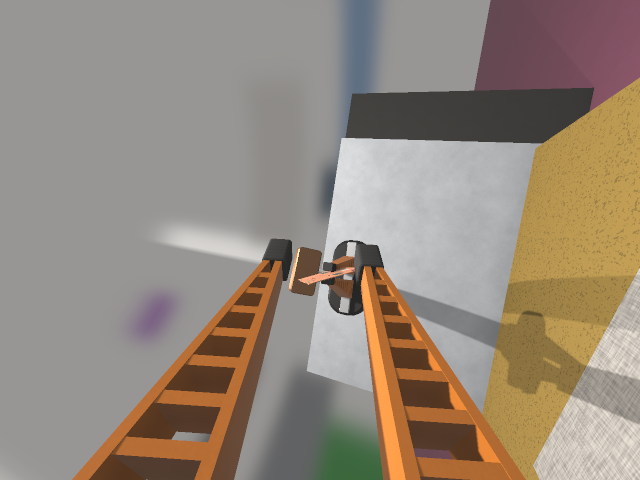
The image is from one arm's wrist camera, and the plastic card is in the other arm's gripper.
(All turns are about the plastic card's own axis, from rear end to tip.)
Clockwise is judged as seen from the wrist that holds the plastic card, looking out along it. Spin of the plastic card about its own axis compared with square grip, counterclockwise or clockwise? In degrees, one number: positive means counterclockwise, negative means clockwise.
-23
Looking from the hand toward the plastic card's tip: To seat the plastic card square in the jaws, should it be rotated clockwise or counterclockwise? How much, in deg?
23° counterclockwise
